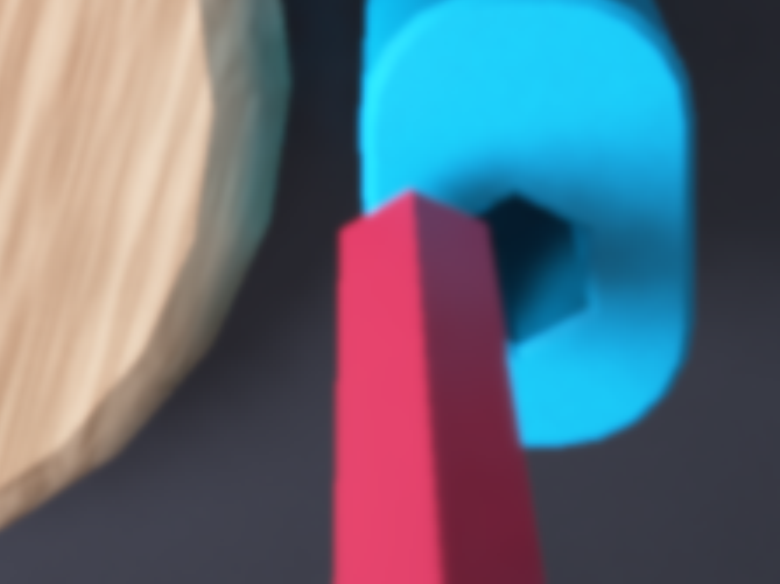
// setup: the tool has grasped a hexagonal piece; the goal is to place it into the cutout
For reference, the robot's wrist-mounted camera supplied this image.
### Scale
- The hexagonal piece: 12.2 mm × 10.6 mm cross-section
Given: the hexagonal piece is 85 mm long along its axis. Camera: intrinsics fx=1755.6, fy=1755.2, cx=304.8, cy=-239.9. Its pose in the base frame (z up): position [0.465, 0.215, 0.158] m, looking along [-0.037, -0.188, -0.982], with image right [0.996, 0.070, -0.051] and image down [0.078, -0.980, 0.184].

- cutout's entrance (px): (517, 274)
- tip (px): (415, 266)
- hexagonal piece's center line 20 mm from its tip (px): (426, 417)
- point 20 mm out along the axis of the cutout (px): (537, 418)
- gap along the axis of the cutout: 6 mm
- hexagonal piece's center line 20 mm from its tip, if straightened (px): (418, 417)
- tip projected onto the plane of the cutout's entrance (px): (414, 231)
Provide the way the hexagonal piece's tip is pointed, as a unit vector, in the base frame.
[-0.02, 0.00, -1.00]
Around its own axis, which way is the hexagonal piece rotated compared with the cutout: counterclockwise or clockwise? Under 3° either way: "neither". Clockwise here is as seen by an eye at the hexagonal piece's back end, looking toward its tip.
neither
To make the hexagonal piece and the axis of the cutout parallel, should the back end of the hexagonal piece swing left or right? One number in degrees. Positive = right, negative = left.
-1.3
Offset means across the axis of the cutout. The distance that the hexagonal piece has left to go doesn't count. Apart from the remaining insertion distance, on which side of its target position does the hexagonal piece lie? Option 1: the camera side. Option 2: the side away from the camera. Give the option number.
1
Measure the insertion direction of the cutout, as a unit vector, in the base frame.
[0.00, 0.00, -1.00]
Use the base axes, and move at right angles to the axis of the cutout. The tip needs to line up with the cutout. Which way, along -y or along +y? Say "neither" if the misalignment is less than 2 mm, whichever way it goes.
-y
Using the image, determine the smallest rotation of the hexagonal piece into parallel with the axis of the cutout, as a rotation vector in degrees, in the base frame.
[0, -1, 0]
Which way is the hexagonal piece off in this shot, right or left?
It's off to the left.
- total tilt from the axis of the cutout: 1.4°
